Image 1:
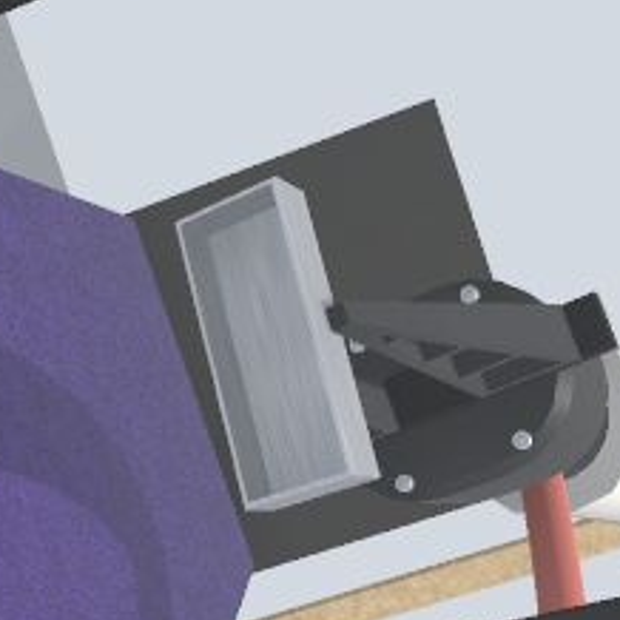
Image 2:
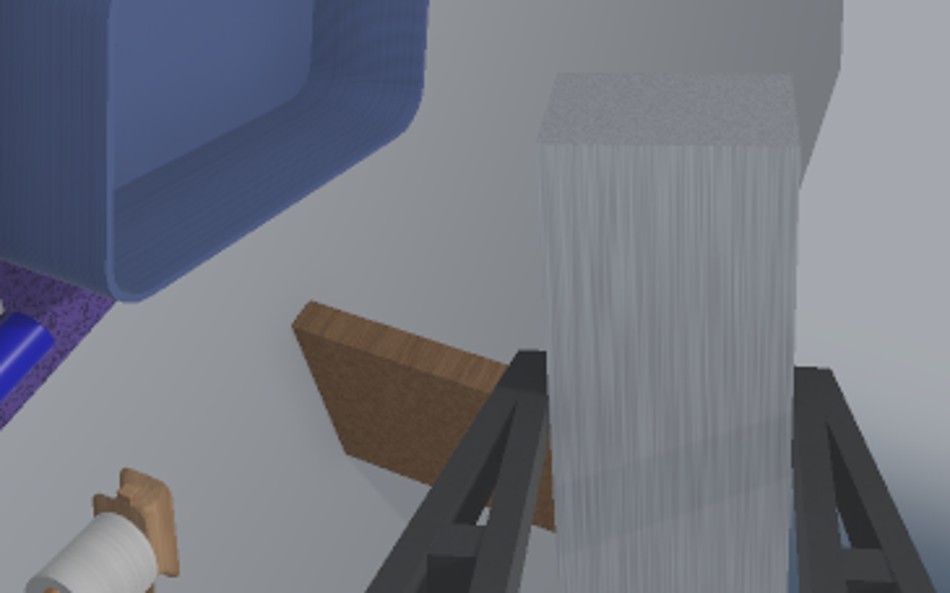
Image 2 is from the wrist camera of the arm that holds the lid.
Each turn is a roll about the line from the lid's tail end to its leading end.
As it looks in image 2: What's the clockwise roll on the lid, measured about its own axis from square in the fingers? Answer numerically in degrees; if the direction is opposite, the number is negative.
-3
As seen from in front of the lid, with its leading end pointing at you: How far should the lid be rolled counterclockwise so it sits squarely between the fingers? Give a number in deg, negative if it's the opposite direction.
3
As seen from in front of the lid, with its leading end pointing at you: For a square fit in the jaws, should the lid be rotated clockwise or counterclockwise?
Counterclockwise
